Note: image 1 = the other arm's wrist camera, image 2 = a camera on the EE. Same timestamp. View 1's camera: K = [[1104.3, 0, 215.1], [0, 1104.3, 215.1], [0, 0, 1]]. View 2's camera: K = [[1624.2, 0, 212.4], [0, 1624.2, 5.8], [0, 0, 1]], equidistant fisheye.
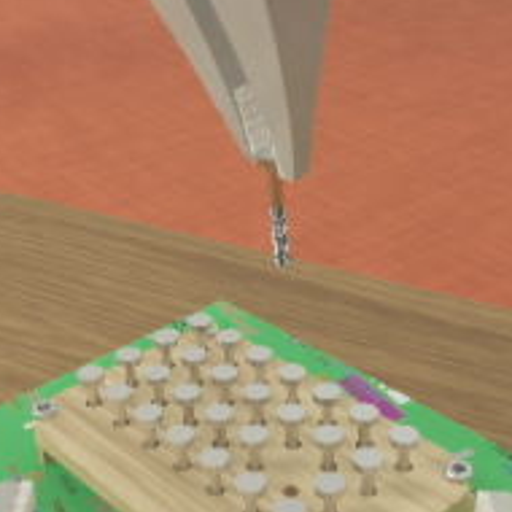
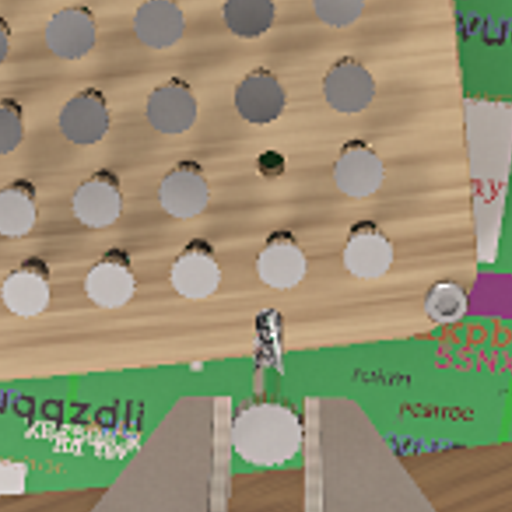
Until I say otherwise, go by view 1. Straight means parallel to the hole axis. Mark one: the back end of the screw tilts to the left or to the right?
left
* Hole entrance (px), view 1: (291, 490)
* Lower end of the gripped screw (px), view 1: (283, 264)
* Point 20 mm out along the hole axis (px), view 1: (289, 419)
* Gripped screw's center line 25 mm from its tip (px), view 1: (272, 156)
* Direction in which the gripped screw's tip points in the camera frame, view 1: [0.11, 0.88, 0.45]
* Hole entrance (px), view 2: (271, 164)
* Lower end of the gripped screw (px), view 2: (268, 319)
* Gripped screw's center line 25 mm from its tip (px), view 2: (266, 430)
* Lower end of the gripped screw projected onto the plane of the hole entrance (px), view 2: (269, 164)
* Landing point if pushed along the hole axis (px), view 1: (290, 489)
